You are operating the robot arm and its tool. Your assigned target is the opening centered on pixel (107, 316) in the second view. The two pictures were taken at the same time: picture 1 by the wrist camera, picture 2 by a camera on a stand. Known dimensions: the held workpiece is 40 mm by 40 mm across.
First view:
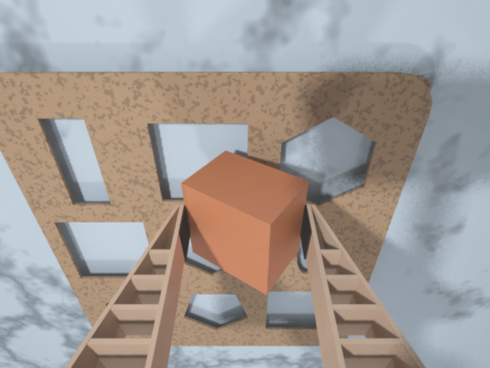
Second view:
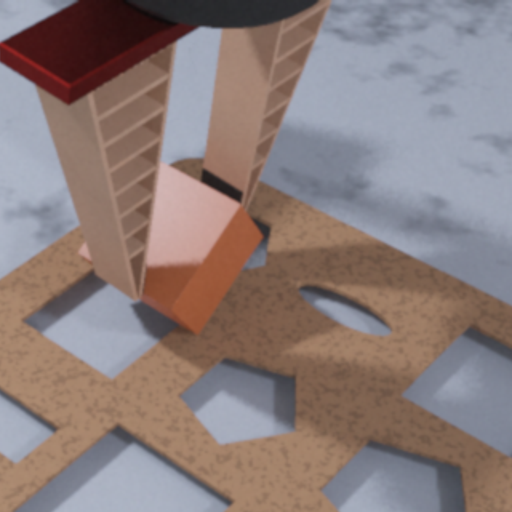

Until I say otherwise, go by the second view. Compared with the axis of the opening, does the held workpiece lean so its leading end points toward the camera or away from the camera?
Away
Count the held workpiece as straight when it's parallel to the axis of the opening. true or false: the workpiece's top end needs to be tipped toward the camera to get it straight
false
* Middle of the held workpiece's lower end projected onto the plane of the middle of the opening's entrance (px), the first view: (262,183)
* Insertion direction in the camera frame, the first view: [0.00, -0.60, 0.80]
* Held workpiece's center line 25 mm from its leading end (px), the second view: (160,233)
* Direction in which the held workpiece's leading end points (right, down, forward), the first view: [0.57, -0.52, 0.64]
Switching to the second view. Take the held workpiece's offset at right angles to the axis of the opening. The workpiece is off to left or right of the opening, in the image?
Right
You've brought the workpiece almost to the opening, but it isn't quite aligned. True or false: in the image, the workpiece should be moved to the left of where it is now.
True
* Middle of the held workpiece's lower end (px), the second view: (184,259)
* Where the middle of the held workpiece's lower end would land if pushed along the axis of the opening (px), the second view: (183,288)
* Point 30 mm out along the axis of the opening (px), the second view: (106,248)
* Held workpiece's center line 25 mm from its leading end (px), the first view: (230,235)
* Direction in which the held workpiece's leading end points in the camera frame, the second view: [0.35, 0.25, 0.90]
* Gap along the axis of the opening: 13 mm
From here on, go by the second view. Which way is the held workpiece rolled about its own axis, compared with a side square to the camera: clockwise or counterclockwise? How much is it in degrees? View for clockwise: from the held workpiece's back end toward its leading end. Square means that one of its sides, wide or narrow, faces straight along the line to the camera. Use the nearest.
Counterclockwise, 16°
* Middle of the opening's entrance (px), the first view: (201,165)
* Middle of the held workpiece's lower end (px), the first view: (263,201)
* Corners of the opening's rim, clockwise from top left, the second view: (20,319), (104,259), (194,312), (111,379)
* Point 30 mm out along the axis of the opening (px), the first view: (192,207)
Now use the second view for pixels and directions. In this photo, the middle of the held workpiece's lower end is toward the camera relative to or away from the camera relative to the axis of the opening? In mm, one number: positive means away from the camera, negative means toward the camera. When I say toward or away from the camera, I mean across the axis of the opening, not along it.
15
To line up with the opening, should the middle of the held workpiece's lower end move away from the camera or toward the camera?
Toward
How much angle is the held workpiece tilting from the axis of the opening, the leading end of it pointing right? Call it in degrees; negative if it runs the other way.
20
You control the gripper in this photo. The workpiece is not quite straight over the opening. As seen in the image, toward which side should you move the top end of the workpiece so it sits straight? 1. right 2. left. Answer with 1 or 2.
1
